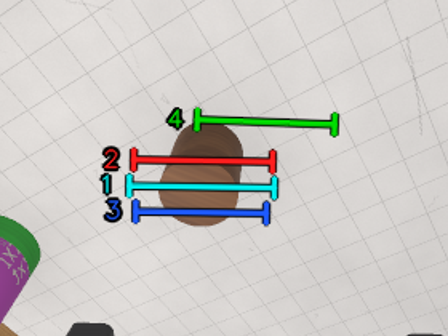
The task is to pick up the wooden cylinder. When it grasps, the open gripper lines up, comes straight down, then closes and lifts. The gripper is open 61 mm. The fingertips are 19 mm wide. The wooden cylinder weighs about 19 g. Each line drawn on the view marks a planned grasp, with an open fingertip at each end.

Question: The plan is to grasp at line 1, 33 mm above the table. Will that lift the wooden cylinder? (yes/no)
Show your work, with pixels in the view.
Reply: Open fingertips: (129, 185) and (274, 187)
Way in: clear.
The fingers overlap it by 5 mm from their tips.
Width at the pads: 32 mm
Once gripped, the pads press on it head-on.
Weight: about 19 g
Center of mass: (203, 172), 1 mm horizontally from the middle of where it's gripped
The pads can hold that.
Answer: yes
